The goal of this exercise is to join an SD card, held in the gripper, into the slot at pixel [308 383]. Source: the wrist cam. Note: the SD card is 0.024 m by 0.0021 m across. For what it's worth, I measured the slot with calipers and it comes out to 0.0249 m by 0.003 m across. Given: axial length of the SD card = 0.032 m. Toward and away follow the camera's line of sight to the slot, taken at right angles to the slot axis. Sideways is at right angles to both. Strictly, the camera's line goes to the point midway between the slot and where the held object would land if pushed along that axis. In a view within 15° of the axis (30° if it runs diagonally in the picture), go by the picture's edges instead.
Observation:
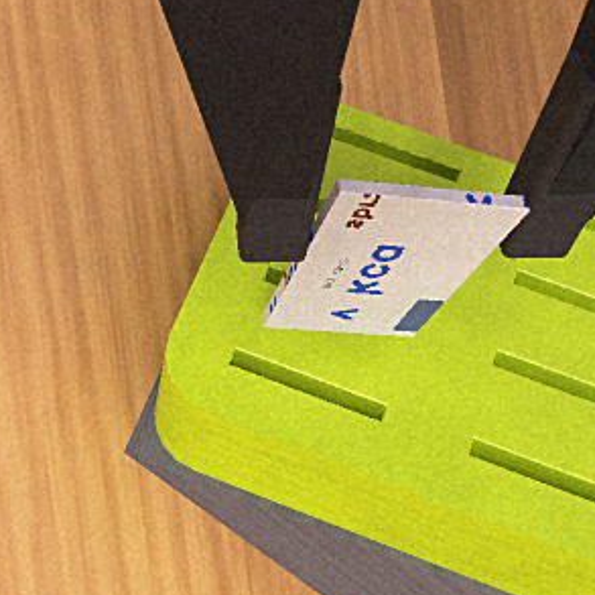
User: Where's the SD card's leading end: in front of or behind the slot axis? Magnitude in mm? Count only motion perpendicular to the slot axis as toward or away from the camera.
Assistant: behind, 8.5 mm
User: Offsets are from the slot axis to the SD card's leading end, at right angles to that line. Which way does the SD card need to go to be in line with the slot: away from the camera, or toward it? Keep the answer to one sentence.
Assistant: It needs to go toward the camera.
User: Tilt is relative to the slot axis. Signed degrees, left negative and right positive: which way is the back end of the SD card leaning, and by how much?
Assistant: +5.8°
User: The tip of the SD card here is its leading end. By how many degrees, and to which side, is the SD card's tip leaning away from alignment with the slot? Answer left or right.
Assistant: 5.8 degrees, left
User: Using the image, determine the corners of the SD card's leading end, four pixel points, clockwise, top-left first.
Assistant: (261, 315), (410, 325), (412, 337), (262, 327)
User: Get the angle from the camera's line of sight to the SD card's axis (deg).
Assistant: 36.0 deg
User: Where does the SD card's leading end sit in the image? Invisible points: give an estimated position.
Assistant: (338, 326)
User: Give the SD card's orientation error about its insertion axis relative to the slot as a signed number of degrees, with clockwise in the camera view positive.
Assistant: -22.9°
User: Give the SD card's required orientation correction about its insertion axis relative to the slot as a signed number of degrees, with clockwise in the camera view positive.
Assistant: 22.9°
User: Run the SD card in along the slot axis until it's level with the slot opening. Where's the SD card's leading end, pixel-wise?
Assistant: (329, 343)
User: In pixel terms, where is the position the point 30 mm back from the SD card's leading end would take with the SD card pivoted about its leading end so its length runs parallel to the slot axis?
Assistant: (406, 190)
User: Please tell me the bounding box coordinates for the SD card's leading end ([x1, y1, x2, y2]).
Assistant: [261, 315, 412, 337]
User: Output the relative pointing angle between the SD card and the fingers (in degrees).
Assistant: 14.1 deg
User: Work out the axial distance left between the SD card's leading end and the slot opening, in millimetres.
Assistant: 4.8 mm
